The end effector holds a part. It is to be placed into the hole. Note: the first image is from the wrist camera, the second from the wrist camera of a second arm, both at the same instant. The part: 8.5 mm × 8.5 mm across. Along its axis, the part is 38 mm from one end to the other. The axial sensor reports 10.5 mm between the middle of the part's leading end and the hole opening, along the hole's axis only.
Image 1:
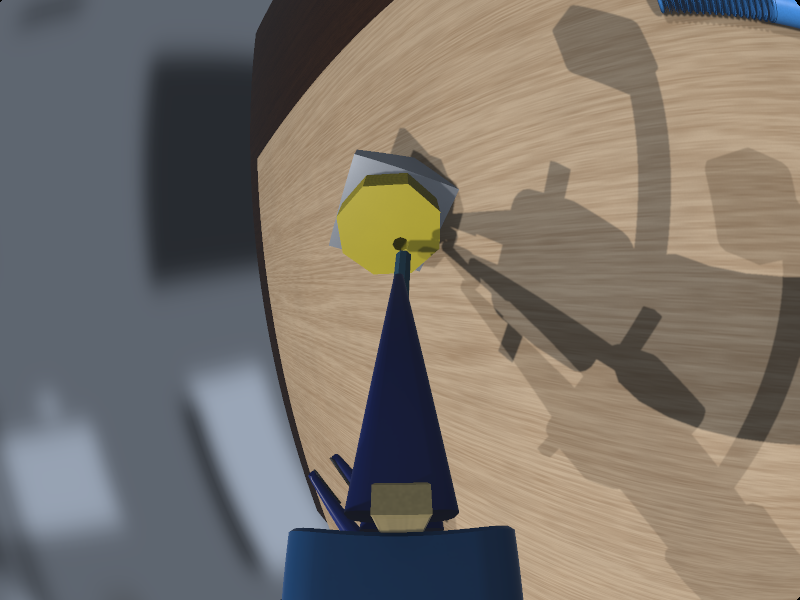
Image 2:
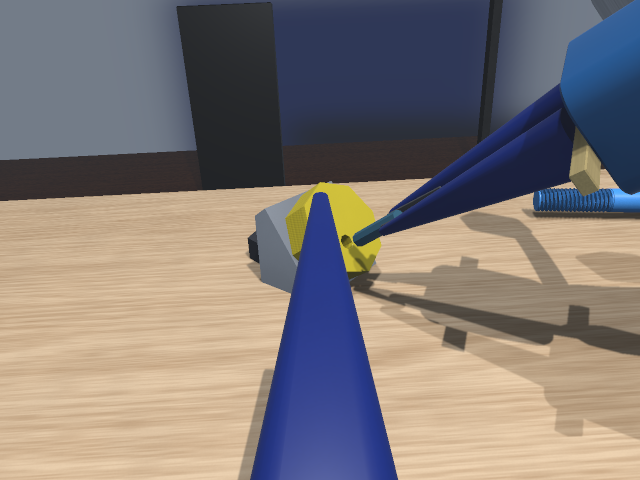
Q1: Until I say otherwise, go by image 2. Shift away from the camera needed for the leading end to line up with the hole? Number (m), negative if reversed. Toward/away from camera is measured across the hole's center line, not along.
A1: +0.001
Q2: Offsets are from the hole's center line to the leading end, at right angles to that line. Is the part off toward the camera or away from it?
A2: toward
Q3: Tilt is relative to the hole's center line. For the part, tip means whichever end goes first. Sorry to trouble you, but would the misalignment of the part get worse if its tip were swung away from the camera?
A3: Yes
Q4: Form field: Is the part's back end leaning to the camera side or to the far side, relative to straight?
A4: The back end leans 5° to the camera side.
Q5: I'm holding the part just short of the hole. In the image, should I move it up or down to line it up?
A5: up
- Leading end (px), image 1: (403, 256)
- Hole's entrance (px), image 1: (400, 244)
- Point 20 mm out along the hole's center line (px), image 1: (400, 262)
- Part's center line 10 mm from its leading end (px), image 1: (402, 267)
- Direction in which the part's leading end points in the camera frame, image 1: [0.06, -0.72, 0.70]
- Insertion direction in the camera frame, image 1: [0.01, -0.66, 0.75]
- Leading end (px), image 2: (358, 239)
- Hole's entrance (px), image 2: (346, 241)
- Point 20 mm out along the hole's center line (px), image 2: (368, 230)
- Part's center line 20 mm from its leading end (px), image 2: (378, 228)
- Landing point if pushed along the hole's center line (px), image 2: (347, 245)
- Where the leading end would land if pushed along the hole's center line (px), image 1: (403, 247)
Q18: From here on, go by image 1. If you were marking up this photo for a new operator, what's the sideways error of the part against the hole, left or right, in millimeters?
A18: Right, 2 mm
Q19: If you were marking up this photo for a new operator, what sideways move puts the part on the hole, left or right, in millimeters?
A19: Left, 2 mm
